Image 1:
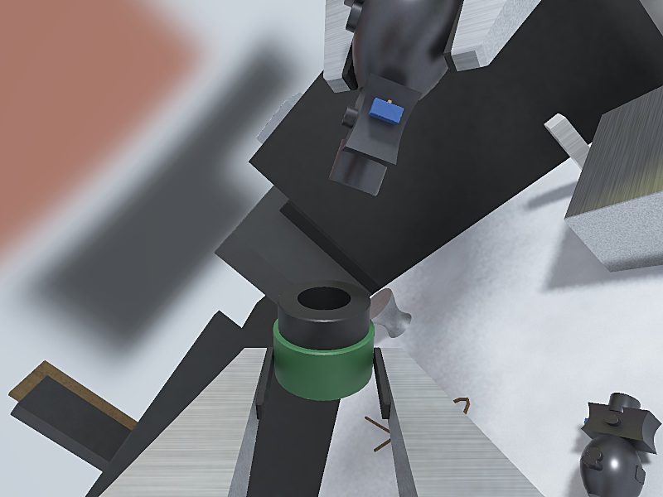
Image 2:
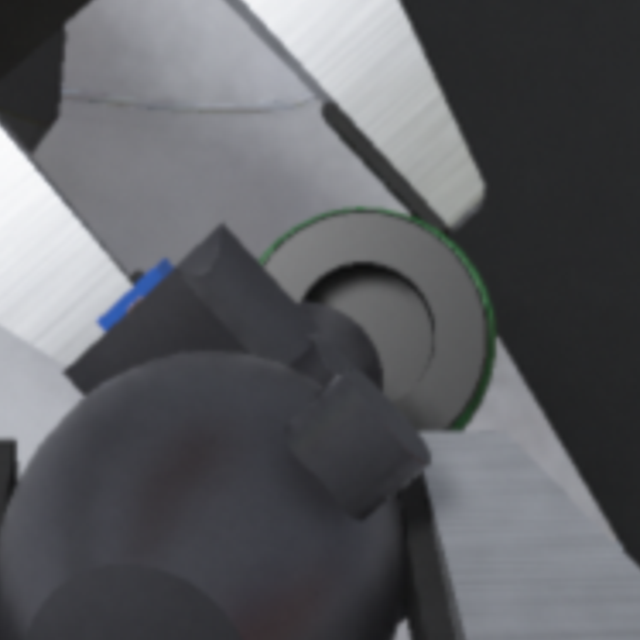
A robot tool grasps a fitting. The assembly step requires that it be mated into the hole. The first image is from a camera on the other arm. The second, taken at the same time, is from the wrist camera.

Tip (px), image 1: (352, 187)
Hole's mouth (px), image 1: (324, 297)
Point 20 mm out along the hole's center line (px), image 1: (324, 231)
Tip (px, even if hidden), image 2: (309, 374)
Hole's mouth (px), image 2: (364, 333)
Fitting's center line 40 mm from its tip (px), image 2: (203, 562)
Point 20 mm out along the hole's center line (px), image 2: (363, 320)
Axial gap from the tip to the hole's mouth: 32 mm
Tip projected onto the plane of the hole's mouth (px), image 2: (319, 385)
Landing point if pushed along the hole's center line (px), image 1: (349, 296)

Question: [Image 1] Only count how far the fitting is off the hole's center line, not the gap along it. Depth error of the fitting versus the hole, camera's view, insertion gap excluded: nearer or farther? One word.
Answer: farther

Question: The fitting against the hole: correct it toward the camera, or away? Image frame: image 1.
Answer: toward the camera

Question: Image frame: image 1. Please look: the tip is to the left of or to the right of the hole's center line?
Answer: Right

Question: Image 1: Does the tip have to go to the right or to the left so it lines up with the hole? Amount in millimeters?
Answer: Left, 7 mm

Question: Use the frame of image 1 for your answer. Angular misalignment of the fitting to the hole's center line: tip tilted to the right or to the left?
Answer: Left

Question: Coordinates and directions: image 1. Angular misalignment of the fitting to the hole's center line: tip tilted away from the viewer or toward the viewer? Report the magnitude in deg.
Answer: Toward, 10°

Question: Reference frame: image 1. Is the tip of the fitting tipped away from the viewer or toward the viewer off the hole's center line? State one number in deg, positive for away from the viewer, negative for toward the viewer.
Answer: -10
